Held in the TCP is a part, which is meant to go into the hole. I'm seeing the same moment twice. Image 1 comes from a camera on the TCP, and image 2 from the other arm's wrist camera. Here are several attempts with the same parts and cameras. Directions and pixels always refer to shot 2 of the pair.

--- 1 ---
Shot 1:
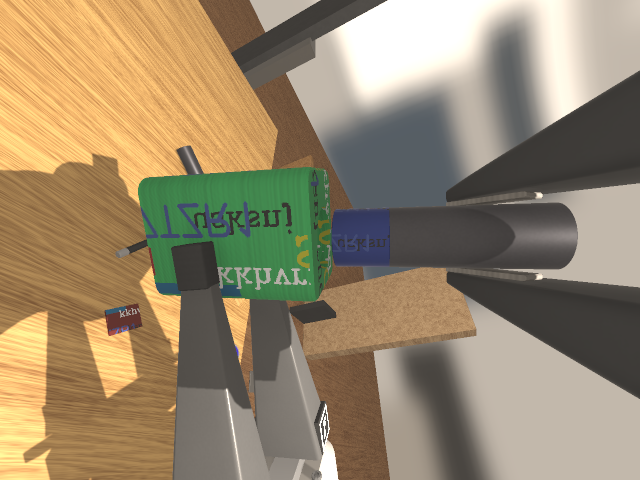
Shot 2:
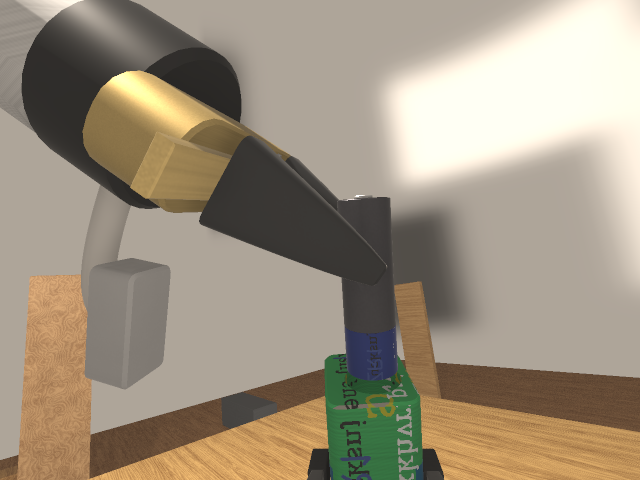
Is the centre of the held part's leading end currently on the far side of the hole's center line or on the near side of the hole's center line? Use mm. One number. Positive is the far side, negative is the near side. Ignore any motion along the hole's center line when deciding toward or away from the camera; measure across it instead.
0

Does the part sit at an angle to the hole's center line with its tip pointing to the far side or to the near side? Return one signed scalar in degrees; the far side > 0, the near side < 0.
0
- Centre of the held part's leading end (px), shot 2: [372, 368]
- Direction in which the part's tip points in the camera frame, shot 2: [0.06, 0.99, 0.09]

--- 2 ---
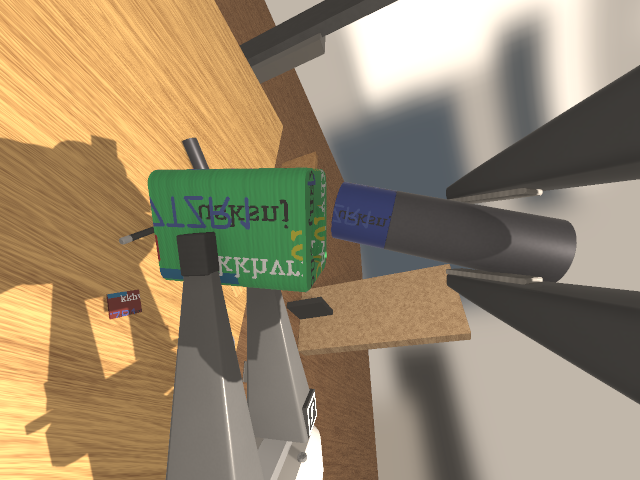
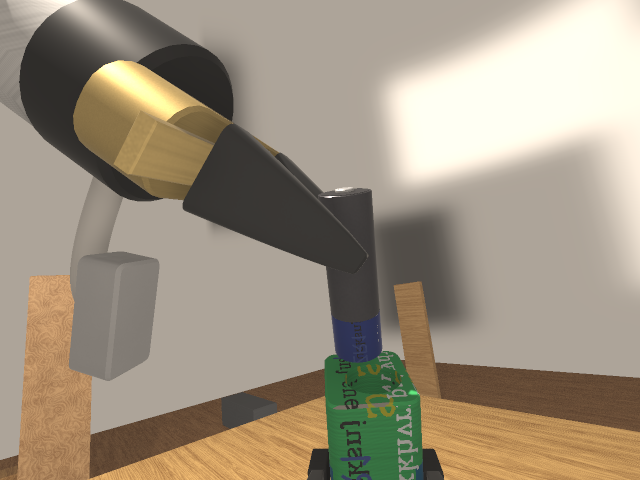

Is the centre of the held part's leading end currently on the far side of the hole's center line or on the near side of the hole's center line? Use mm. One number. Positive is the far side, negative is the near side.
10

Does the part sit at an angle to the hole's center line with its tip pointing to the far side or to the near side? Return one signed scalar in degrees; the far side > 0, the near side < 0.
10
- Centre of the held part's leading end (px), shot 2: [358, 348]
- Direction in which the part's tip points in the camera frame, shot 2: [0.11, 0.96, 0.26]
